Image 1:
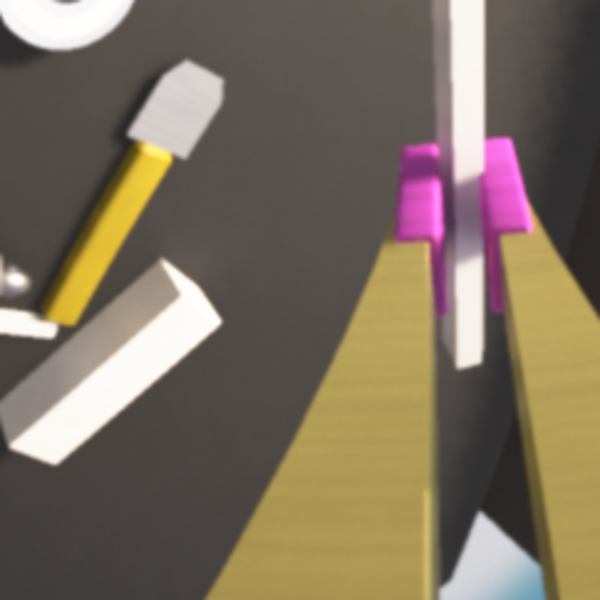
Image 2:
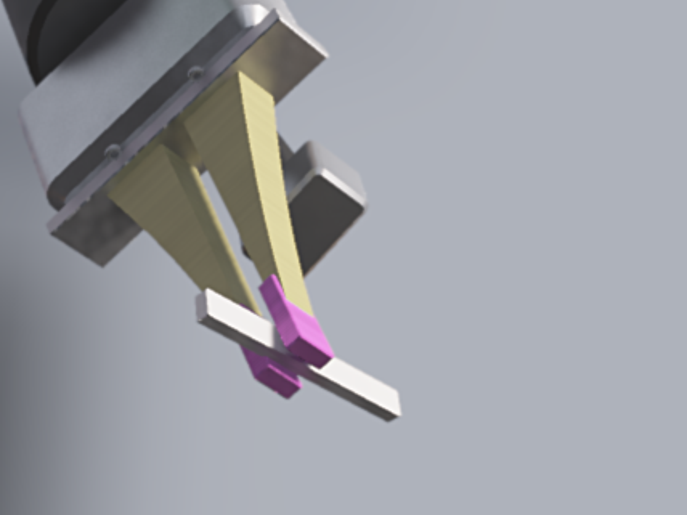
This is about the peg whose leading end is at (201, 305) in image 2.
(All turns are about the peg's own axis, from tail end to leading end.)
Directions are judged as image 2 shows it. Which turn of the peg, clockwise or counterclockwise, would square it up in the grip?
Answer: counterclockwise

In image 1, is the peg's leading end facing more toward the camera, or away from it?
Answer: away
